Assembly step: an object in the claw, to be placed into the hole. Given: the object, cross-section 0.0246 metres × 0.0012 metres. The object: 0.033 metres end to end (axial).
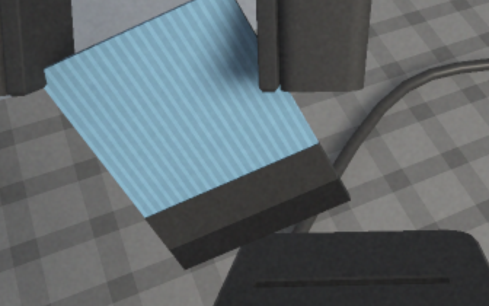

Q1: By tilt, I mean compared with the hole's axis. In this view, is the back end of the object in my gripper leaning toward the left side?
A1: Yes
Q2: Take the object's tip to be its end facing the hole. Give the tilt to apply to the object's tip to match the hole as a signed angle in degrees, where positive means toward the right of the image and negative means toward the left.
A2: -25°
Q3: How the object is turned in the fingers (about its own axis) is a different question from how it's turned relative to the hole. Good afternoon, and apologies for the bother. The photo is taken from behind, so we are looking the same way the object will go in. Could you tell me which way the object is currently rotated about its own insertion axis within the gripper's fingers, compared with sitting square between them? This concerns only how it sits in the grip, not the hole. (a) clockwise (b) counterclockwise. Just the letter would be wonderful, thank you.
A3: b
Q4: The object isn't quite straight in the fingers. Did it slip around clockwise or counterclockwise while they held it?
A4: It slipped around counterclockwise, 5 degrees.
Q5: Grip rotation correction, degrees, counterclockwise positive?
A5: -5°
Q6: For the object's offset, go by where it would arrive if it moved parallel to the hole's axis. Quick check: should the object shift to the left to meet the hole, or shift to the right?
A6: It should shift to the right.
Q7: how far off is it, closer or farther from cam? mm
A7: farther, 2.7 mm
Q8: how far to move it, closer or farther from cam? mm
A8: closer, 2.7 mm
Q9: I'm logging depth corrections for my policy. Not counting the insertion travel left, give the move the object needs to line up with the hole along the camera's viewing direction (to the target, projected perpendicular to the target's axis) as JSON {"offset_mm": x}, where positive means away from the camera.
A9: {"offset_mm": -2.7}
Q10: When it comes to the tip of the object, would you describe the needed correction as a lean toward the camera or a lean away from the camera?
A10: Toward
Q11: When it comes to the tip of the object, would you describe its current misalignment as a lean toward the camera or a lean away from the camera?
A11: Away
